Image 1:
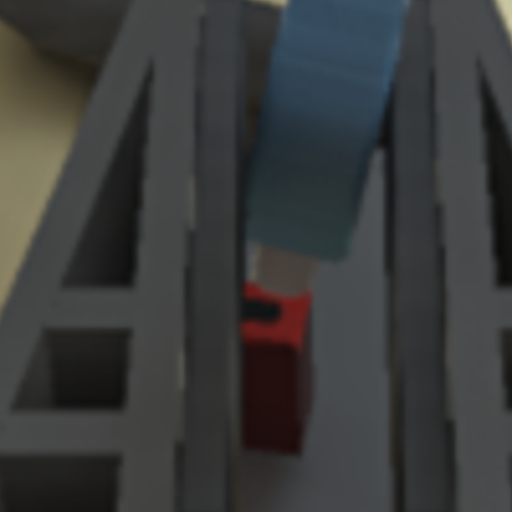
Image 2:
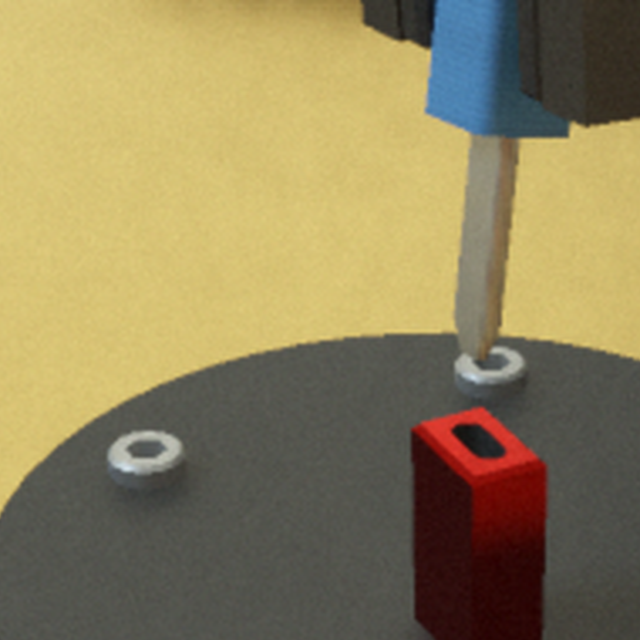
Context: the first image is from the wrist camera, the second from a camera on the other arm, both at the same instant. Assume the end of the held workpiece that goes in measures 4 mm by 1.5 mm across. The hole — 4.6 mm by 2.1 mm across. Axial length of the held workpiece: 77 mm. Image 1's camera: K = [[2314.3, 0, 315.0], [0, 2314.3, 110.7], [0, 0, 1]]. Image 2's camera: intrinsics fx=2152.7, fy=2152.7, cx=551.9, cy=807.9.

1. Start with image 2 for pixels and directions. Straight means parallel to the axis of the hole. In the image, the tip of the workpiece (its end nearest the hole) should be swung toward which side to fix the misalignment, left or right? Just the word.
right
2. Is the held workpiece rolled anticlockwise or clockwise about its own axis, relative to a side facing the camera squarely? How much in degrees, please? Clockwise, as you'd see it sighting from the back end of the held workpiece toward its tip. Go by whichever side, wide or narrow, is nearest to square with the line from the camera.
29 deg anticlockwise
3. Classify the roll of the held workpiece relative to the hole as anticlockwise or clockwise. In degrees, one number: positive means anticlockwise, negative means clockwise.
-2
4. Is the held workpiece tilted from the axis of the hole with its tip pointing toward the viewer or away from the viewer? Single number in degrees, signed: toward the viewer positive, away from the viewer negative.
13
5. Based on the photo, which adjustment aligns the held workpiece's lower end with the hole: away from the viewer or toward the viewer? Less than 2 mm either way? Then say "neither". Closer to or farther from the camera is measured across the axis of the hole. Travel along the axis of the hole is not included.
toward
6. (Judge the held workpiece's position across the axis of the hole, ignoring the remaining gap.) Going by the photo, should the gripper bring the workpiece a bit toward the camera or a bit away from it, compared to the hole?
A bit toward the camera, 2.4 mm.
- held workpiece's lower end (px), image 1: [279, 289]
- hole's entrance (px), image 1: [249, 309]
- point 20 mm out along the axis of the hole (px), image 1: [238, 118]
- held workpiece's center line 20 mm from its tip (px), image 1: [311, 154]
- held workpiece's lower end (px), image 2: [473, 355]
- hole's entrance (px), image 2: [478, 440]
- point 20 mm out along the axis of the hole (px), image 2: [481, 100]
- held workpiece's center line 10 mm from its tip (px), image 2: [491, 177]
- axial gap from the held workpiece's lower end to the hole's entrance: 4.2 mm
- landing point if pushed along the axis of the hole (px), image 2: [473, 419]
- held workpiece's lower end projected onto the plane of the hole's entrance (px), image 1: [281, 325]
